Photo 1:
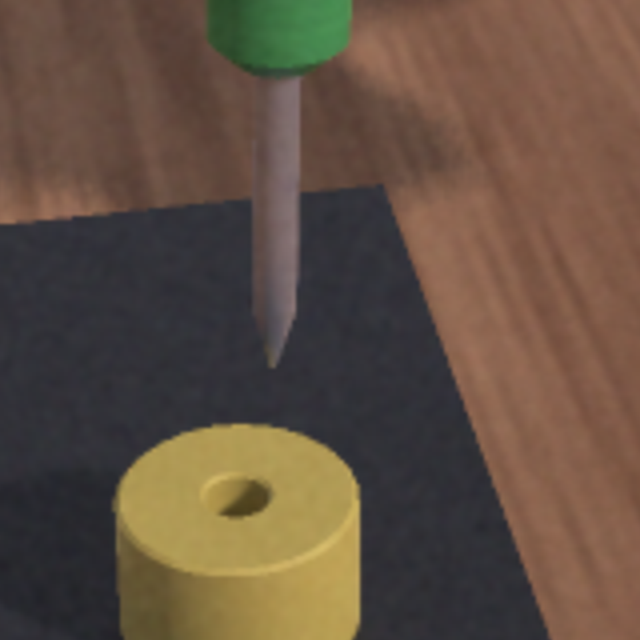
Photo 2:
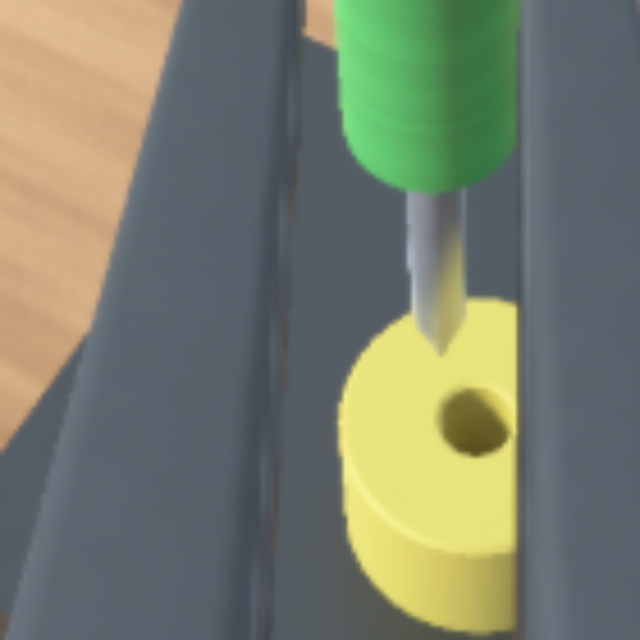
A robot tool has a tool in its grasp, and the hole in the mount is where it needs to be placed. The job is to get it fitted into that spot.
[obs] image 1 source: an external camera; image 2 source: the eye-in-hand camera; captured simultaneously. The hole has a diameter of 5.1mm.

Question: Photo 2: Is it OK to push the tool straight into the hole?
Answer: Not yet. Tilt the tool's rear end 2° to the far side, pivoting on its bottom. Move the tool 0.0023 m right and 0.0020 m to the far side. Then guide it straight in.

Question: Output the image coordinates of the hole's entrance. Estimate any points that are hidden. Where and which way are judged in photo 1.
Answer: (236, 494)

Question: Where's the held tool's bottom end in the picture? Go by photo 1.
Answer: (272, 366)

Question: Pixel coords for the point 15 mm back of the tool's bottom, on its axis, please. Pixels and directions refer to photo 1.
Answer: (275, 193)

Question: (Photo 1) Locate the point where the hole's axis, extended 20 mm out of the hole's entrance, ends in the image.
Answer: (230, 274)

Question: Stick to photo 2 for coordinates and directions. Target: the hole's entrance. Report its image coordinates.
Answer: (476, 419)

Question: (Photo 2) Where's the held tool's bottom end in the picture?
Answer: (440, 352)

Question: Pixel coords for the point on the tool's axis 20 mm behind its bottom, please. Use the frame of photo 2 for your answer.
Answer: (434, 188)

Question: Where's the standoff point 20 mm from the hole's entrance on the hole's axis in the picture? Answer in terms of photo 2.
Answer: (474, 257)

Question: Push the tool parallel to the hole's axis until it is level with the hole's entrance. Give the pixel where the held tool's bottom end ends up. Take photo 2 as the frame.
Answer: (443, 447)

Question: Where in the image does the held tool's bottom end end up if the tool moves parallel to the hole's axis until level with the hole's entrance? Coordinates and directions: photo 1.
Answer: (275, 497)
